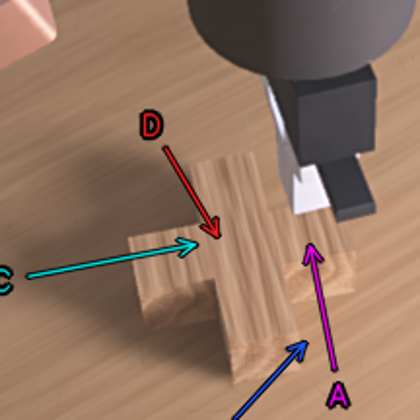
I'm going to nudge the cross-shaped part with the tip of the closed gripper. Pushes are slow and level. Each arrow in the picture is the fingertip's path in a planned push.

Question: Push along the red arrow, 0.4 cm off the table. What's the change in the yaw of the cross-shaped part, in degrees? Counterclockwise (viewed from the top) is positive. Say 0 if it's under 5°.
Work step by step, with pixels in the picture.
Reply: The push goes from [165, 148] to [217, 235].
In the picture, it goes mostly down.
The center of mass is at [243, 264]. Projected to the push's height, it's at [244, 279].
The push's line passes through the center of mass.
Pushing down, through the center of mass, slides it with almost no turn.
Answer: 0
